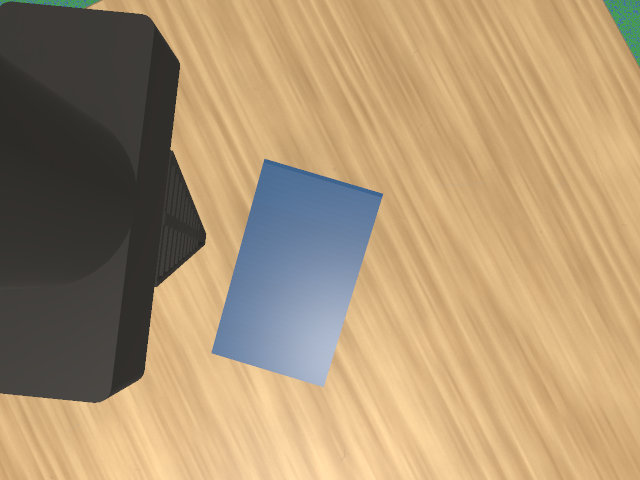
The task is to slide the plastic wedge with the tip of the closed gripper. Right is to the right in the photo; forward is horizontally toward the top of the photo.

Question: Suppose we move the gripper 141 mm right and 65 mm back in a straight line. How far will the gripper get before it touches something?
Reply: About 18 mm
